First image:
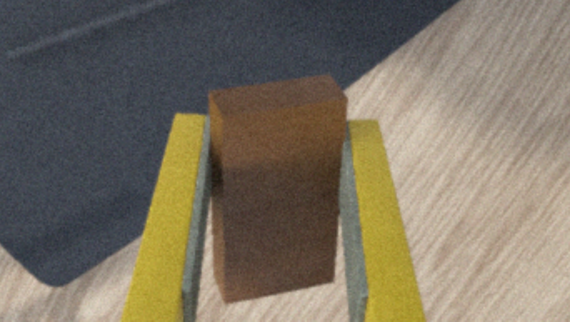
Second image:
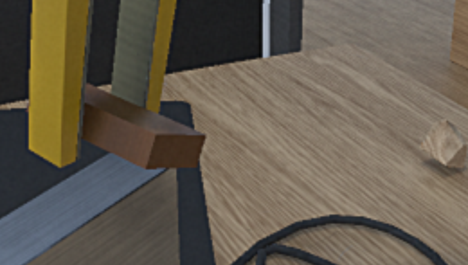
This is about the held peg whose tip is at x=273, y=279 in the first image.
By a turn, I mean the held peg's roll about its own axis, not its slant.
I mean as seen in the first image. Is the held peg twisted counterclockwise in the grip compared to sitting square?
Yes

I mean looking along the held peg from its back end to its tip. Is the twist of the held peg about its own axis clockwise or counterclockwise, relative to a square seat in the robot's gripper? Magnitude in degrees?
Counterclockwise, 18°

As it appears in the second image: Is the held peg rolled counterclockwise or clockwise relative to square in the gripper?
Clockwise
